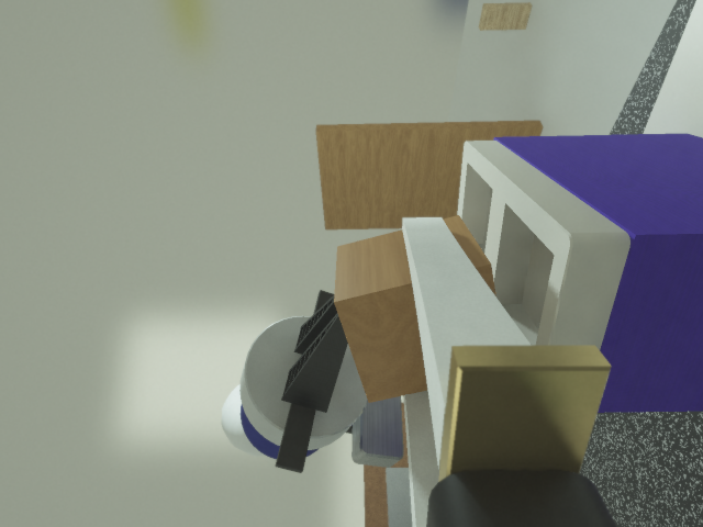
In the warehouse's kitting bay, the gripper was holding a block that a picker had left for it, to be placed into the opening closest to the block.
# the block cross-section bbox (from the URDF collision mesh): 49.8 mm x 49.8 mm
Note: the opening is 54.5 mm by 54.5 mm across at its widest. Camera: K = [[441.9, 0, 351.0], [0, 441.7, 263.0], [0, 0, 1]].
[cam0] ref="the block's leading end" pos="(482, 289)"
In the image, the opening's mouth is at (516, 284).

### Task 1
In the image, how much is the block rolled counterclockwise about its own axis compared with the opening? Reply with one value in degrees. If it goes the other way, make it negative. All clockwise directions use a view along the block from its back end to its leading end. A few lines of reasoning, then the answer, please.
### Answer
Across its leading end, its midline runs from (473, 236) to (490, 336)
Matched to the opening, that would run from (473, 236) to (489, 335)
So it's rolled about 1° counterclockwise
=> 1
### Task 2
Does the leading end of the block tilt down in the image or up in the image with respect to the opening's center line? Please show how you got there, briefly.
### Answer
Leading end at (482, 289)
50 mm back along its center line: (367, 316)
If it were straight, that would be at (363, 290)
The difference has a component of 25.8 px down in the image
At about 2.34 px/mm, that's 25.8 / 2.34 = 11.0 mm
Its back end leans asin(11.0 / 50) = 13° that way, so its leading end points up in the image
=> Up
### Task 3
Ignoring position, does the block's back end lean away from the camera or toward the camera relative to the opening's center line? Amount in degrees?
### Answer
Away, 7°
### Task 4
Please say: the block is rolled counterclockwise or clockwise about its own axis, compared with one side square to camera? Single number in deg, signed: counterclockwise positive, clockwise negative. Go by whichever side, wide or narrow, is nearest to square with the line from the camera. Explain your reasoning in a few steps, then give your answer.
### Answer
Across its leading end, its midline runs from (473, 236) to (490, 336)
Square to the camera, that would run from (466, 232) to (498, 347)
So it's rolled about 32° clockwise
=> -32
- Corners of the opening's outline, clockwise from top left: (505, 202), (554, 254), (528, 377), (490, 304)
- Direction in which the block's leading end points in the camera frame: [0.96, -0.24, -0.11]
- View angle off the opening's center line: 70°
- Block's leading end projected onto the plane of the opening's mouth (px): (518, 288)
